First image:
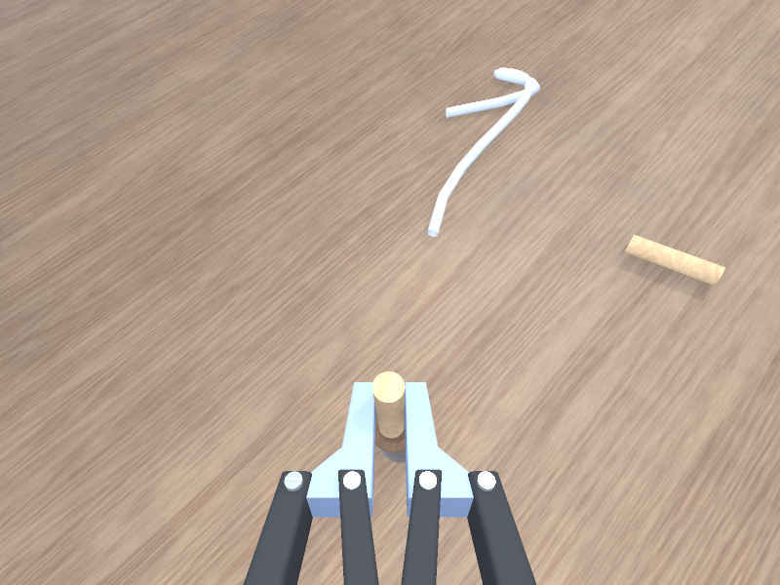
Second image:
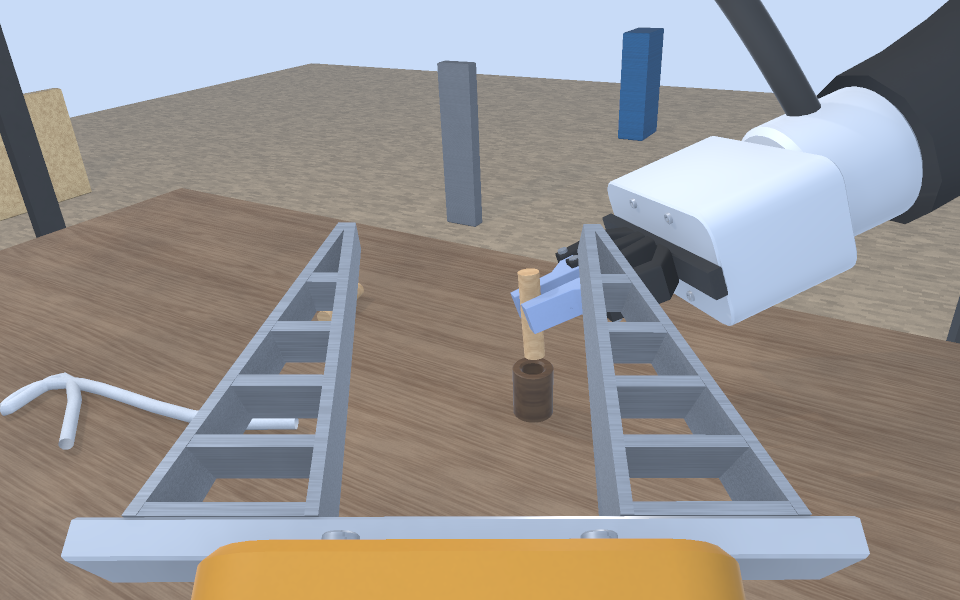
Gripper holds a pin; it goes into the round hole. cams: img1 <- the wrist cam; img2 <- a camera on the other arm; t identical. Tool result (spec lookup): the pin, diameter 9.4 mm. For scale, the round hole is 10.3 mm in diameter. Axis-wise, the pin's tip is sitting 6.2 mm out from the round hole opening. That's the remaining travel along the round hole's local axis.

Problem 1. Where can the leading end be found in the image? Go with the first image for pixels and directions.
[391, 425]
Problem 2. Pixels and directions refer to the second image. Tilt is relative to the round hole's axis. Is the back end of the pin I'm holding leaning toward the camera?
No.
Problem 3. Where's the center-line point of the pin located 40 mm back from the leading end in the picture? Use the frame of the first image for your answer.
[388, 387]
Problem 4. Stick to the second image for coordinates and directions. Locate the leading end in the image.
[534, 355]
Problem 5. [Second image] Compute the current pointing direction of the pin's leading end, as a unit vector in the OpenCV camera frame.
[0.10, 0.93, 0.36]
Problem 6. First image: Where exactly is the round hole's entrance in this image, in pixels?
[393, 426]
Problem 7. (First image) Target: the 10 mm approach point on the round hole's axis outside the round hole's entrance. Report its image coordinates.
[390, 420]
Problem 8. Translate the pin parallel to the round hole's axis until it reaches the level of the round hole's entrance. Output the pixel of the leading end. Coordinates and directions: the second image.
[534, 366]
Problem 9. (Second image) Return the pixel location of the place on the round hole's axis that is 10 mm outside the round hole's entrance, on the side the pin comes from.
[532, 348]
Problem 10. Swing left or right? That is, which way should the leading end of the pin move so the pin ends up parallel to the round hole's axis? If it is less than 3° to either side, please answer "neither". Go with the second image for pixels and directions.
Left
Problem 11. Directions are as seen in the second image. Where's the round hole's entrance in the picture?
[532, 367]
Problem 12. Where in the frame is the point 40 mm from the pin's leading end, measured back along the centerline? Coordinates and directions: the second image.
[528, 272]
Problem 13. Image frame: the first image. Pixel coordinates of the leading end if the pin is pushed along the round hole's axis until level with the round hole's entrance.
[393, 428]
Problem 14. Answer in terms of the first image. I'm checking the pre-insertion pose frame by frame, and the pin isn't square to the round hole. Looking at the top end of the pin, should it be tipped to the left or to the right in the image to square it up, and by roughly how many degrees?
To the left, about 6°
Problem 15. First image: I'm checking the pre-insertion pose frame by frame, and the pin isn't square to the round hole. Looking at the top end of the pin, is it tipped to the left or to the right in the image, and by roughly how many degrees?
To the right, about 6°
